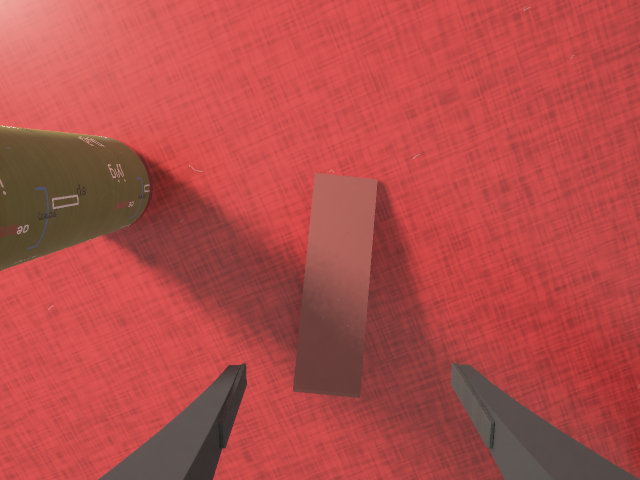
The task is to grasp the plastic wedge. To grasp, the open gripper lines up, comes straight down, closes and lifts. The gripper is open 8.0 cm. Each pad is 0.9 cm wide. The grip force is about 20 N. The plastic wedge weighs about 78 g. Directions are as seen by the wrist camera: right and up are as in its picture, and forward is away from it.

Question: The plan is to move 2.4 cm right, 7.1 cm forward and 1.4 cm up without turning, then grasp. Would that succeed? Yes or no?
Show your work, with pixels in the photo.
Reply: Open fingertips: (311, 309) and (455, 309)
Their height above the table: 1.8 cm
Way in: a finger hits the plastic wedge at (308, 324).
Answer: No
